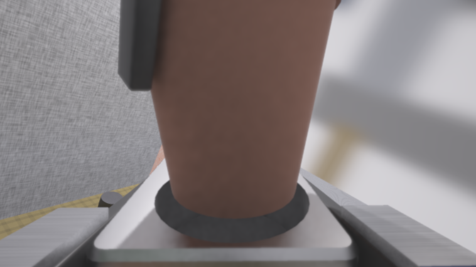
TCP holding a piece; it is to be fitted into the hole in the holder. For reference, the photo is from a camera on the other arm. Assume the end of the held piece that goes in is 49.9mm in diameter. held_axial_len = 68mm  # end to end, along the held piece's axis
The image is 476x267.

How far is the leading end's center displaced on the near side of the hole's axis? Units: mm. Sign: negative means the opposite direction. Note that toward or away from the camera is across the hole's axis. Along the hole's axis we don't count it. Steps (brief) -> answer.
Leading end at (233, 182), hole at (231, 190)
Gap along the axis ≈ 1.7 mm
Pushed straight in, it lands at (233, 186)
Its miss has a component of 4.2 px to the far side
Scale that way ≈ 1.14 px/mm
Offset = 4.2 / 1.14 = 3.7 mm
Answer: -3.7

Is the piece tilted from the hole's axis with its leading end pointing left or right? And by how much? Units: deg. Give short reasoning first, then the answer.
Leading end at (233, 182)
50 mm back along its center line: (233, 59)
If it were straight, that would be at (234, 59)
The difference has a component of 0.6 px left
At about 2.62 px/mm, that's 0.6 / 2.62 = 0.2 mm
Its rear end leans asin(0.2 / 50) = 0° that way
Answer: 0°

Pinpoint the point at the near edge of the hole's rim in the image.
(231, 243)

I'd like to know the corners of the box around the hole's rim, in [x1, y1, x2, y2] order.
[154, 163, 309, 242]

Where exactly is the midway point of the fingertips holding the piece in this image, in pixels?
(231, 83)

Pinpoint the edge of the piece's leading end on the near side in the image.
(233, 218)

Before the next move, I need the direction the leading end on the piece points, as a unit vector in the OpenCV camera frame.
[0.00, 0.99, 0.17]

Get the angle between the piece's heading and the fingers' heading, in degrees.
24

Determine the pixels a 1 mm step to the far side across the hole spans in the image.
1.2

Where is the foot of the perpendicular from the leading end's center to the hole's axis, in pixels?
(231, 186)
